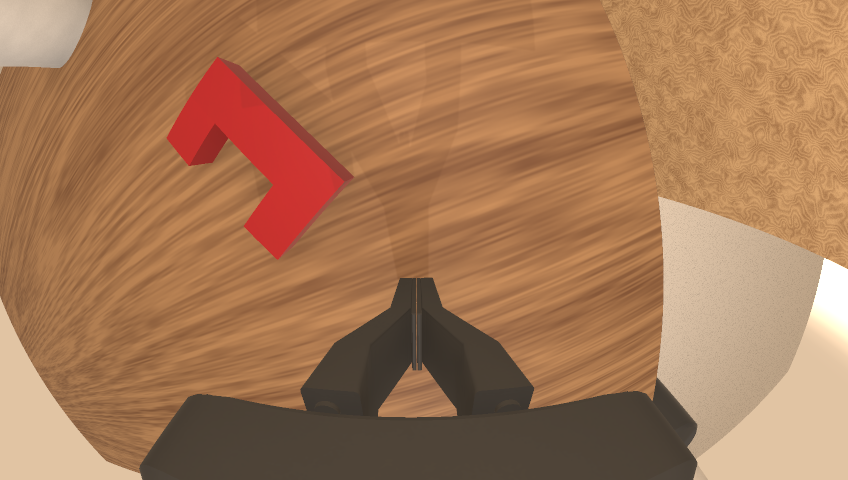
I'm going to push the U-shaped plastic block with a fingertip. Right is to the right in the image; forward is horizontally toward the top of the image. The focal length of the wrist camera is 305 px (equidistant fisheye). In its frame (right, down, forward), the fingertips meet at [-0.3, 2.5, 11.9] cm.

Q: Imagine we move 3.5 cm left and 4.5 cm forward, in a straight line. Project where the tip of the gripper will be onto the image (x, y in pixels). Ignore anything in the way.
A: [319, 192]

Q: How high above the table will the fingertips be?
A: 1.2 cm

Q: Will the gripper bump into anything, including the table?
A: Yes

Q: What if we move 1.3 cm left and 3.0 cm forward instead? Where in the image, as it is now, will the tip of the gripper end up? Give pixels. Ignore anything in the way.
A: [380, 232]

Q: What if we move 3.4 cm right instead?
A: [500, 301]
